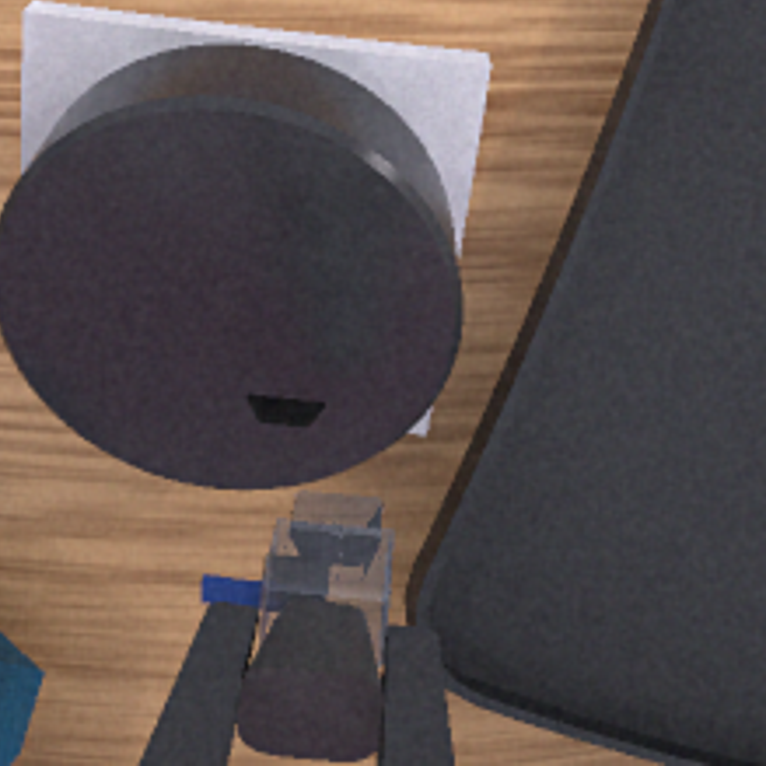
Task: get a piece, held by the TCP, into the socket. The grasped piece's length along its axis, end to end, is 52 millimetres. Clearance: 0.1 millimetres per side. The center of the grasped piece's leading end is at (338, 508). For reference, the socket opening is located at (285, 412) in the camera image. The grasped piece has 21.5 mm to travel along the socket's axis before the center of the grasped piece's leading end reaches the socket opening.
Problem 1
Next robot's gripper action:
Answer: Tilt the piece's back end 3° right and 12° away from the camera, pivoting on its tip. Turn it 2° clockwise, as seen from its back end. Move the piece 10 mm left and 3 mm towards the camera. Then guide it straight in.
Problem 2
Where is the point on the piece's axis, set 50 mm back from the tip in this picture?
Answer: (311, 706)
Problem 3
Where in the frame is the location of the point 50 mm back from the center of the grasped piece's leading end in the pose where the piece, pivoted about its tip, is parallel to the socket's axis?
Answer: (329, 756)
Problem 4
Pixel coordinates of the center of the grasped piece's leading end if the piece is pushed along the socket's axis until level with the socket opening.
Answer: (341, 428)
